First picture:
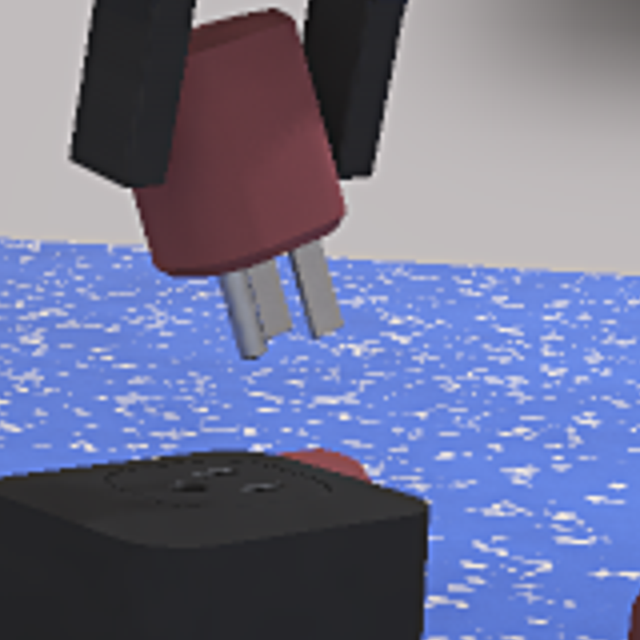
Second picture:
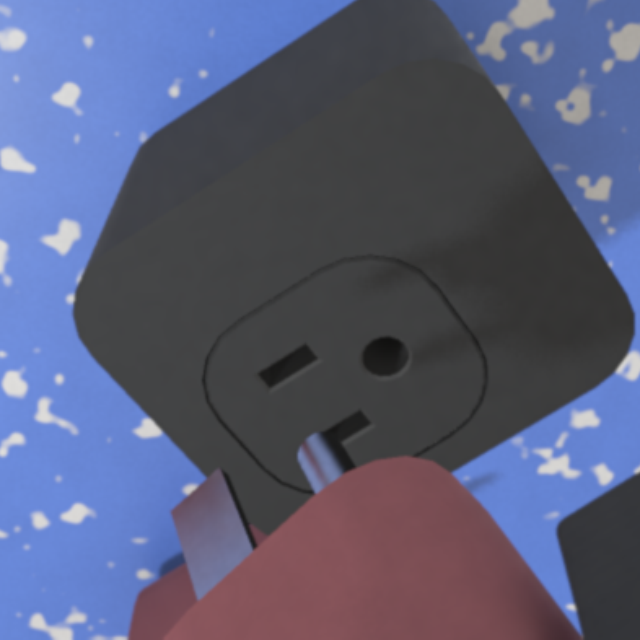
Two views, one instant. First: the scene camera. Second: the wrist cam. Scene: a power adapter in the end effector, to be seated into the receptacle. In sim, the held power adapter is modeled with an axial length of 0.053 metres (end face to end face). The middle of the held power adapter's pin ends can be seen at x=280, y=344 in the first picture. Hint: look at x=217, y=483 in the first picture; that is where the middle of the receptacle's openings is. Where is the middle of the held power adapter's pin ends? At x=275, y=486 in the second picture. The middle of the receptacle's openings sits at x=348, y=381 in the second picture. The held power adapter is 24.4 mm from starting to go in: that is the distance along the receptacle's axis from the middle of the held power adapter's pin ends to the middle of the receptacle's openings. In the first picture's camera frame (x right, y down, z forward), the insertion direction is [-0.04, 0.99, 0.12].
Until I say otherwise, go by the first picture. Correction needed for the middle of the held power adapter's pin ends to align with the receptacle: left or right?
Left

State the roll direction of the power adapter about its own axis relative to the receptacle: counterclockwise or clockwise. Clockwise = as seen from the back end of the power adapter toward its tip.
Counterclockwise

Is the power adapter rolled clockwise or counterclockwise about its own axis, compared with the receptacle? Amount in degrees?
2 degrees counterclockwise

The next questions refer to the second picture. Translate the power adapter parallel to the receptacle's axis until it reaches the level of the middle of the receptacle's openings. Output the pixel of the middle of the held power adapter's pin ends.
x=278, y=356

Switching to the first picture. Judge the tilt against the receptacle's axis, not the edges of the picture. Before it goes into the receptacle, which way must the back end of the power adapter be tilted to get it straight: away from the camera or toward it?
The back end must be tilted 2° away from the camera.

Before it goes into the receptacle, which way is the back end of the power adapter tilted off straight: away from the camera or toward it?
The back end is tilted 2° toward the camera.

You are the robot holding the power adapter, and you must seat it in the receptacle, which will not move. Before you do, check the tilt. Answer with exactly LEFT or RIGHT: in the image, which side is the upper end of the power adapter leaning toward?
LEFT

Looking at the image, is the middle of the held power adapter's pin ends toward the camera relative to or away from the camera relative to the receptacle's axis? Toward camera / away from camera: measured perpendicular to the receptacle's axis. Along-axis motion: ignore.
Toward

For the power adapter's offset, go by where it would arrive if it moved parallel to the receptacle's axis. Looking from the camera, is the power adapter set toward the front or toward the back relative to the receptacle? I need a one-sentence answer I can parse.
It is set toward the front.

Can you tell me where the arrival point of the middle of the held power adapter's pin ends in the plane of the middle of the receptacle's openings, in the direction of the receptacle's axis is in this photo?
x=273, y=490

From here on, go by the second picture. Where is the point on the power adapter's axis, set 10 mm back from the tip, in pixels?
x=306, y=552

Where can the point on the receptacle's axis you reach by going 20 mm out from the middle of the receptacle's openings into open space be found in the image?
x=357, y=485

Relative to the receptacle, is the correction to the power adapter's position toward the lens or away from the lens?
Away from the lens

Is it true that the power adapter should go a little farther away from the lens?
Yes

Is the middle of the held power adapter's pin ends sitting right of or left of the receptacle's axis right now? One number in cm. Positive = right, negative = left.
-0.88

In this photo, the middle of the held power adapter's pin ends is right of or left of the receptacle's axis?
Left
